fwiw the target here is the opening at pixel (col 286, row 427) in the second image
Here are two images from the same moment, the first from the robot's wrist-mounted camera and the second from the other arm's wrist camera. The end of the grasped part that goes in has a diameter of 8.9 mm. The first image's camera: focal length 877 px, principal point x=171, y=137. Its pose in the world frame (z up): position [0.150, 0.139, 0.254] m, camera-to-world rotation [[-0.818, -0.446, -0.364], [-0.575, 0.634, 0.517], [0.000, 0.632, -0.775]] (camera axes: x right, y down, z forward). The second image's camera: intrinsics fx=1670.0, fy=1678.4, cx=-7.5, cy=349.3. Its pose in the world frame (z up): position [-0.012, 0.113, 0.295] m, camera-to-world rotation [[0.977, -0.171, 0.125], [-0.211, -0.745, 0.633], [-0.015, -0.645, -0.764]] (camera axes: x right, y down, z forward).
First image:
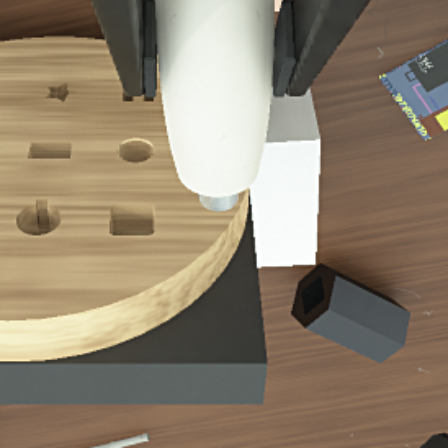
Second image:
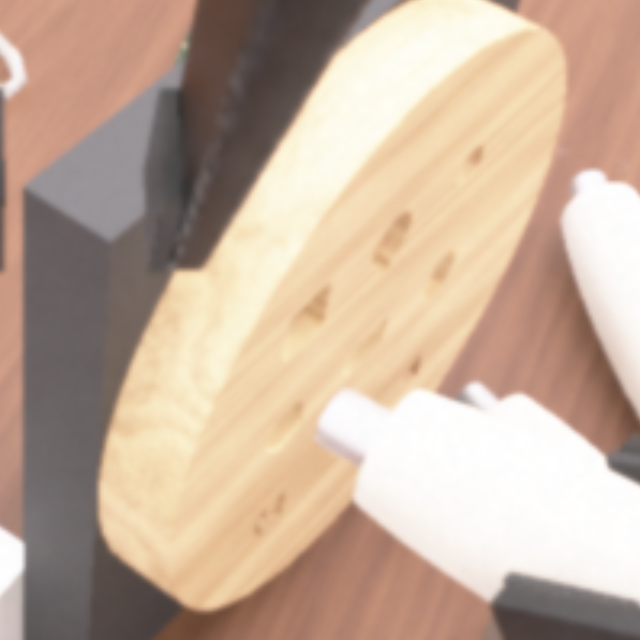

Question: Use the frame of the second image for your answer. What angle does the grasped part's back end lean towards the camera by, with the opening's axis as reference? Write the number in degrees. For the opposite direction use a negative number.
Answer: 0
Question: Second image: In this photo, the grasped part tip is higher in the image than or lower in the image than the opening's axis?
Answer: higher
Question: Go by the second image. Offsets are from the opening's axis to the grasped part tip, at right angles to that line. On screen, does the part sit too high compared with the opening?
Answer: Yes
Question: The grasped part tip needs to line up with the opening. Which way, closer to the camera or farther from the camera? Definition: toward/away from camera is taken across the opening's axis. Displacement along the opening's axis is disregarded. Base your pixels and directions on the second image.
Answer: farther
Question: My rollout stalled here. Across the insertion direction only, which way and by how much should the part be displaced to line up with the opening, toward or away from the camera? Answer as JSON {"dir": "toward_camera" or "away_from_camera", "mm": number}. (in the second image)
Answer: {"dir": "away_from_camera", "mm": 42.4}
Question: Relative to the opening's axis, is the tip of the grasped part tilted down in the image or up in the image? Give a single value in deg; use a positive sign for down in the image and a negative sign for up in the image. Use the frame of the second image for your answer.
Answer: +3
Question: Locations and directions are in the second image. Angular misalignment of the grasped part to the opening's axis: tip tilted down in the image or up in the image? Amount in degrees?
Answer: down, 3 deg
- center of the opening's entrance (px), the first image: x=135, y=150
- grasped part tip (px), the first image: x=218, y=198
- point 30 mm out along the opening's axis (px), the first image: x=132, y=58
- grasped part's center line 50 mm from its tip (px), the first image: x=214, y=10
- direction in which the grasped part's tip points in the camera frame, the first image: [0.05, 0.76, 0.65]
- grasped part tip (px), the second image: x=332, y=415
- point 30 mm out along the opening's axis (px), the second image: x=439, y=527
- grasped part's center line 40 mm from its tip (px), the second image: x=596, y=564
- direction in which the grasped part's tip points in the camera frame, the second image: [-0.77, -0.46, 0.44]
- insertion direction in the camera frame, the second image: [-0.74, -0.51, 0.45]
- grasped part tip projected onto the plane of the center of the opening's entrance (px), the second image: x=233, y=352
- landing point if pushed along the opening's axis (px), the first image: x=216, y=251
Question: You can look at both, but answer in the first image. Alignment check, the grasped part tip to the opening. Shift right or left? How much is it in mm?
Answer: left, 20.5 mm
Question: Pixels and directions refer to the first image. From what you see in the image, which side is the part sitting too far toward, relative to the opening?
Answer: The right
